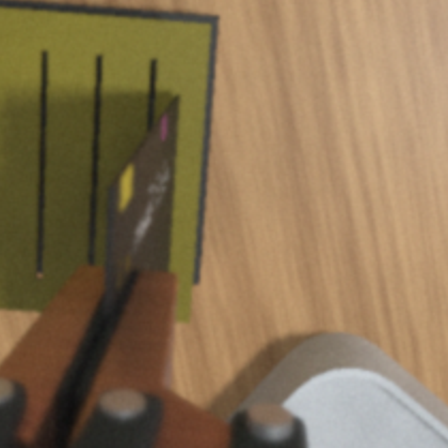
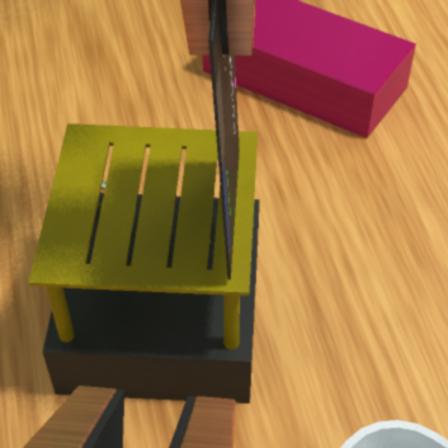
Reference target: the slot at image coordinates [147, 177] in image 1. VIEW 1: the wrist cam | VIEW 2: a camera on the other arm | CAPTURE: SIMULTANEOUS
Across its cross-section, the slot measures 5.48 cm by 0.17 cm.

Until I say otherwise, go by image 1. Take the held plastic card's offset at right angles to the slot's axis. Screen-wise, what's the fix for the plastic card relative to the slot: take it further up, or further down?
Take it further up on the screen.
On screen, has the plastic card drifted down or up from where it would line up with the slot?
Down
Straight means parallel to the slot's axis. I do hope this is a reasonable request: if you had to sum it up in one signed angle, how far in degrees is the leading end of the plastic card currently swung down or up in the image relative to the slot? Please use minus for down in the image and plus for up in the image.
+2°
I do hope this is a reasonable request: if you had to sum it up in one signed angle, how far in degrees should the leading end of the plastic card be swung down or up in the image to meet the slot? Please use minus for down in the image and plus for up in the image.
-2°
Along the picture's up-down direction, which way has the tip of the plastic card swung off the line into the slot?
Upward
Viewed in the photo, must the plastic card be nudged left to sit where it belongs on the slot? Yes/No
Yes
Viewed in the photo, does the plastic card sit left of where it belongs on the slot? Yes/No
No
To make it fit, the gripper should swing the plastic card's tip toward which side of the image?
Left
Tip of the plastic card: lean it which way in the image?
Left
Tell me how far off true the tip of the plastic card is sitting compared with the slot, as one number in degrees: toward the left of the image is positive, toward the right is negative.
-3°
